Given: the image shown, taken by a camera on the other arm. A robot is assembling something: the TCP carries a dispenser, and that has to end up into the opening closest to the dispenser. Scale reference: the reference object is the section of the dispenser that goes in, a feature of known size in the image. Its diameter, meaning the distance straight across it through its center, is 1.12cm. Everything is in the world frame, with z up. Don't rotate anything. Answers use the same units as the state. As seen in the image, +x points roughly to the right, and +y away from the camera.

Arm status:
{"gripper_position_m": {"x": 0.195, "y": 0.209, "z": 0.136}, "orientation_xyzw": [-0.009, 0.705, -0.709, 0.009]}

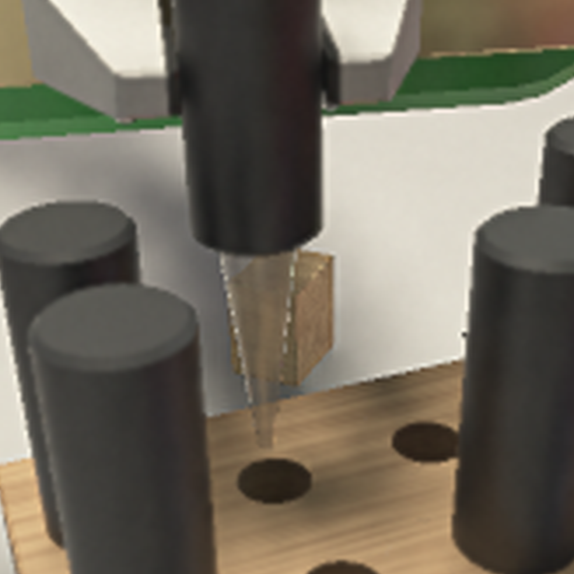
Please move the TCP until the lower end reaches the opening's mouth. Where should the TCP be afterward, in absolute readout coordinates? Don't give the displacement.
{"x": 0.196, "y": 0.209, "z": 0.129}
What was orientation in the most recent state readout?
[-0.009, 0.705, -0.709, 0.009]
